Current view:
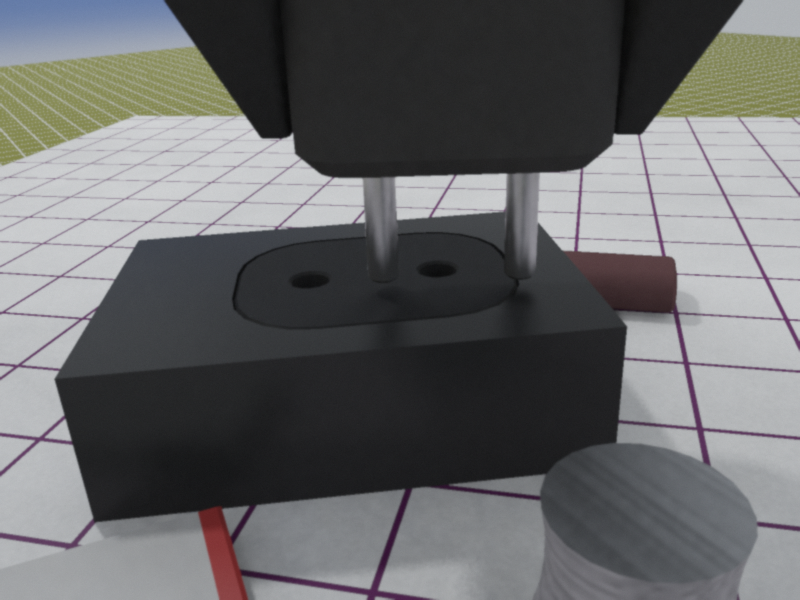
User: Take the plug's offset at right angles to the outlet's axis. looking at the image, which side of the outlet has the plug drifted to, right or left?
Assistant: right
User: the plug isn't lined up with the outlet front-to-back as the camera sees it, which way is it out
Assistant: forward, toward the camera
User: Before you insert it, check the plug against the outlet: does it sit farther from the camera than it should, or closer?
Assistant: Closer
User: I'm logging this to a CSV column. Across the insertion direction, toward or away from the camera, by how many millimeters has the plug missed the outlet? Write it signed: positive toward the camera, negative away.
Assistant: 6.0
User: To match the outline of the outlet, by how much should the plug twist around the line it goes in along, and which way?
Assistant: Anticlockwise, 8°.
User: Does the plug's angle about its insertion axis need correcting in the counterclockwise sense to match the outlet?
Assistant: Yes.
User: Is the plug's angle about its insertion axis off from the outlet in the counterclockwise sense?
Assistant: No.
